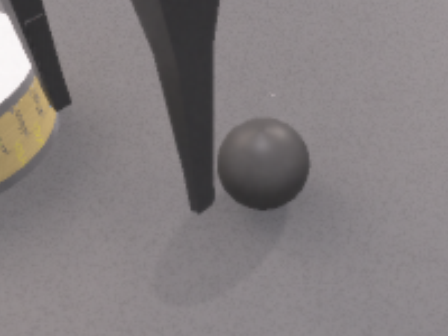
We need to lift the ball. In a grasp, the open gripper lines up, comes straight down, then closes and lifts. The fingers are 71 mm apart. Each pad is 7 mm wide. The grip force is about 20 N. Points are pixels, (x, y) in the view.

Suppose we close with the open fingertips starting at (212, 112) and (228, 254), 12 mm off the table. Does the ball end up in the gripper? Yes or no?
No
